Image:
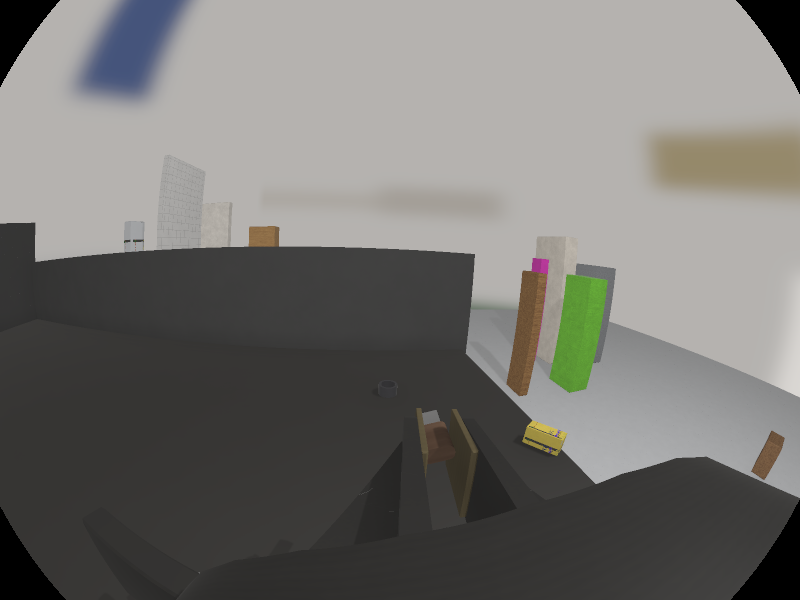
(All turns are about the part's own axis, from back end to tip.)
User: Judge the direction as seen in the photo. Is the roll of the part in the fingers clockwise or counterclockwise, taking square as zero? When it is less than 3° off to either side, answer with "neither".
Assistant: Counterclockwise
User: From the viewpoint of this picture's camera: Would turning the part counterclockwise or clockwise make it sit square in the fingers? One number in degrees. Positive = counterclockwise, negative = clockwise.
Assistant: -16
